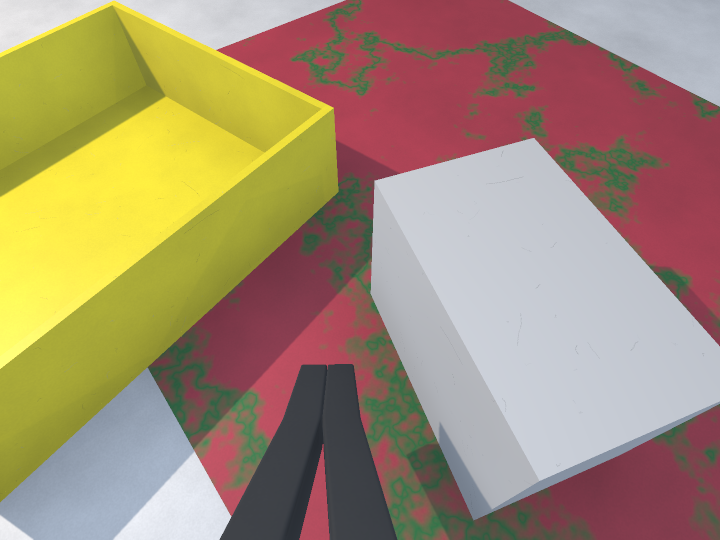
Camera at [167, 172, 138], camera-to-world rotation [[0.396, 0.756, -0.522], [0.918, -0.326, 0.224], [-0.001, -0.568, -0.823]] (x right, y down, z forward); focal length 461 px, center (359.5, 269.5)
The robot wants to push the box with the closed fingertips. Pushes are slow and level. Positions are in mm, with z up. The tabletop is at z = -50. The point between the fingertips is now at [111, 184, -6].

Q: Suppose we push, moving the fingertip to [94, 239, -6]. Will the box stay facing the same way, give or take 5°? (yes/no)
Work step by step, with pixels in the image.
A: The push goes from [327, 378] to [449, 283].
In the image, it goes mostly right.
The center of mass is at [504, 325]. Projected to the push's height, it's at [509, 317].
The push's line passes above the center of mass.
Pushing right, above the center of mass, turns it clockwise.
Answer: no

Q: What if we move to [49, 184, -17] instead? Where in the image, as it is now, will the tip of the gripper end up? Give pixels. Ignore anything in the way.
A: [275, 257]

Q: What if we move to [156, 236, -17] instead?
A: [531, 453]

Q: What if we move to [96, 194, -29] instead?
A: [340, 358]

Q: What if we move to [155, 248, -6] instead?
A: [571, 425]
